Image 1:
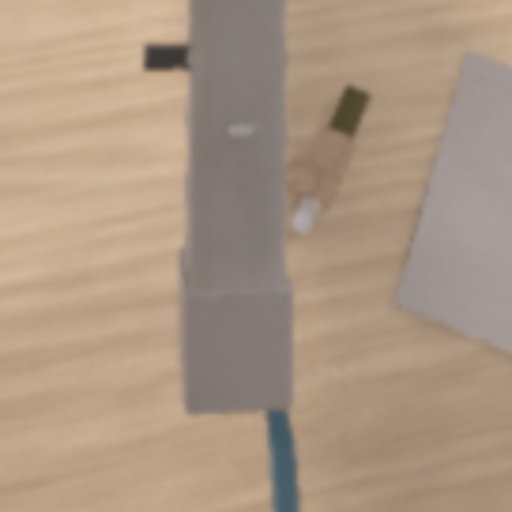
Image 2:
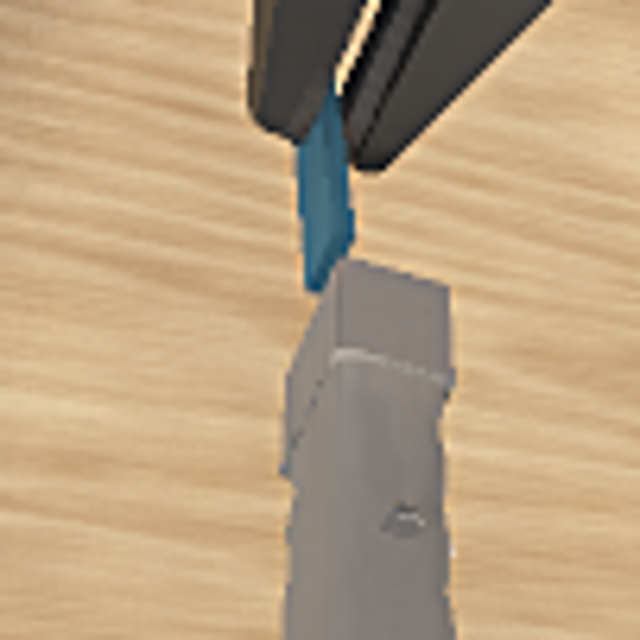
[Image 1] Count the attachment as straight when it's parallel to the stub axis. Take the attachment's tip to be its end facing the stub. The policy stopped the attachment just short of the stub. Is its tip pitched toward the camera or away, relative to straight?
Its tip is pitched toward the camera.
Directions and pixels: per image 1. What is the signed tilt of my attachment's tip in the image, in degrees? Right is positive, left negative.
-4°
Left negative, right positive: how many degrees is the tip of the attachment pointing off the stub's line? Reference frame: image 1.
-4°
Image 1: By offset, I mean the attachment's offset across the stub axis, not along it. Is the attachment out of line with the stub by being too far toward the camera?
No
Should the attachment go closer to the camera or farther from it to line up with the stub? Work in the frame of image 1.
Closer
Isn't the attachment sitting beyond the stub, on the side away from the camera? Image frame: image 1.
Yes
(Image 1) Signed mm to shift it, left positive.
-4 mm
